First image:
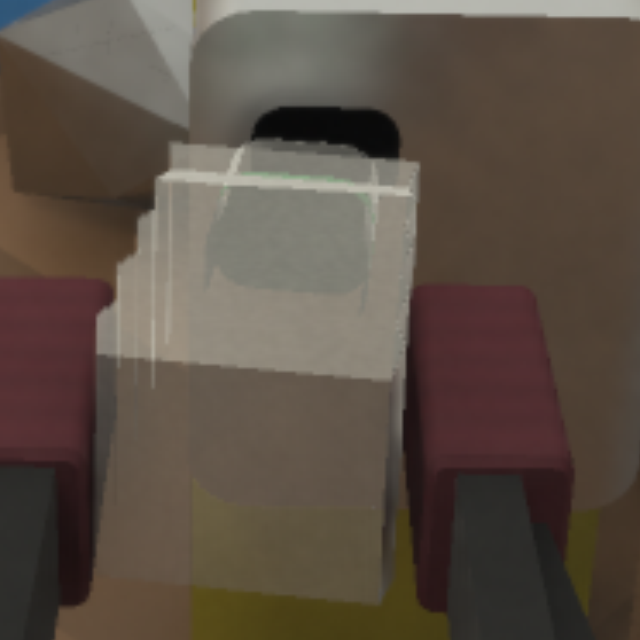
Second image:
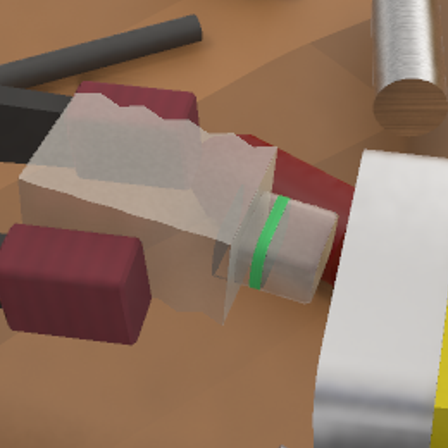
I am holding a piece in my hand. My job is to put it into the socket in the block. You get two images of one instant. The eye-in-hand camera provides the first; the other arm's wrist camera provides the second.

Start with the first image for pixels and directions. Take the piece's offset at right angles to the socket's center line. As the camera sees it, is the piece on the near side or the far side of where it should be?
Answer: the far side

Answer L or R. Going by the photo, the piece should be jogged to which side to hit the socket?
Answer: R

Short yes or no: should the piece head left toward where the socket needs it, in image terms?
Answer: No

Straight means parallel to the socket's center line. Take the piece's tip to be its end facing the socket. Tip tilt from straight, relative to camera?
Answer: 8° away from the camera.

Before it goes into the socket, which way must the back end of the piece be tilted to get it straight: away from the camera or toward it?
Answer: The back end must be tilted 8° away from the camera.

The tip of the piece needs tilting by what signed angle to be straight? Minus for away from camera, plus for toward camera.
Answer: +8°

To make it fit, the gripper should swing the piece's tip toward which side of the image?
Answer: Left
